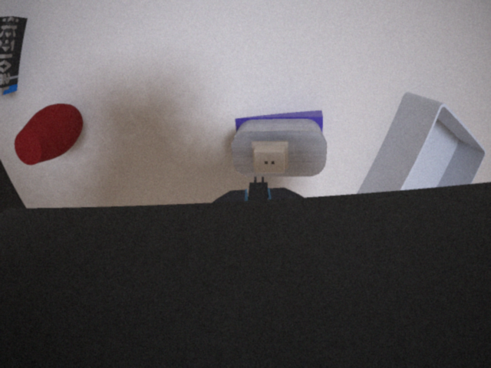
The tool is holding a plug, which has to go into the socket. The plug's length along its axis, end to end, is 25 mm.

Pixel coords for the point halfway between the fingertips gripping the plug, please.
(257, 193)

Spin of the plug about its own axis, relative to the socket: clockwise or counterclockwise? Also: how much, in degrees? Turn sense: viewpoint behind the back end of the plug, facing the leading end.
Unclear from this view: somewhere between 22 degrees clockwise and 8 degrees counterclockwise. I'd look again from closer, or from another side.

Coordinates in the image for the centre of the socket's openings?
(269, 162)

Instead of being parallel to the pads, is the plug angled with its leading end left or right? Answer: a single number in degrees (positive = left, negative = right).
-3

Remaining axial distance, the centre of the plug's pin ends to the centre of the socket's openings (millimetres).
12.6 mm

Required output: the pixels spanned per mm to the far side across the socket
1.7

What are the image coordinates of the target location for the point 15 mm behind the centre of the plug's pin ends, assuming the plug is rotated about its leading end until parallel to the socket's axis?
(256, 194)

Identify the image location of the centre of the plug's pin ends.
(259, 177)

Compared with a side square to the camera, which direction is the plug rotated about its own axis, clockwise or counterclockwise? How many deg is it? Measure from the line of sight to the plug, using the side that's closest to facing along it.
Hard to tell from this view: somewhere between 6 degrees clockwise and 23 degrees counterclockwise. A closer look or another angle would help.

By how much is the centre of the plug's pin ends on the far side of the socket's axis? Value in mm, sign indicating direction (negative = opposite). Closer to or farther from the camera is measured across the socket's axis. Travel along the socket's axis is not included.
2.8

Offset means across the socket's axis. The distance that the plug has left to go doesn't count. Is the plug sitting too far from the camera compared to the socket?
Yes

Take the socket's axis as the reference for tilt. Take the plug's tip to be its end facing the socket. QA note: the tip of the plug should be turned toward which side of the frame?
Right

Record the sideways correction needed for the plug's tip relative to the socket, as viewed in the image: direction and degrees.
Right, 4°
